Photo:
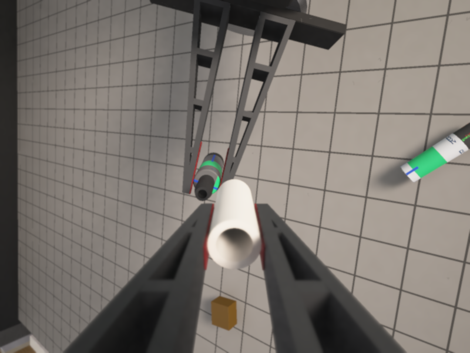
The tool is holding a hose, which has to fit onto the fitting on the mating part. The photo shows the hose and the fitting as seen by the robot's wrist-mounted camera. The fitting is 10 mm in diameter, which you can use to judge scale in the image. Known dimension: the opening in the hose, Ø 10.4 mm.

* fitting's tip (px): x=202, y=194
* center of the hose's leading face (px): x=234, y=195
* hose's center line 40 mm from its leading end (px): x=234, y=234
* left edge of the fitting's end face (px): x=195, y=192
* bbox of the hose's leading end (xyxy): [217, 179, 251, 211]
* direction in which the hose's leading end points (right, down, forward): [0.01, -0.22, 0.97]
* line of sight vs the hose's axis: 17°
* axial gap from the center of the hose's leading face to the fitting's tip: 22.3 mm
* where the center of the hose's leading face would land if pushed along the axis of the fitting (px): x=234, y=182
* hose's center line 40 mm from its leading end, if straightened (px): x=234, y=236
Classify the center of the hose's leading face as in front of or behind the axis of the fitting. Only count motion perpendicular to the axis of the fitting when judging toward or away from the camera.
in front
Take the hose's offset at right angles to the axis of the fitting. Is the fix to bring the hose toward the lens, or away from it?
Away from the lens, 9.5 mm.
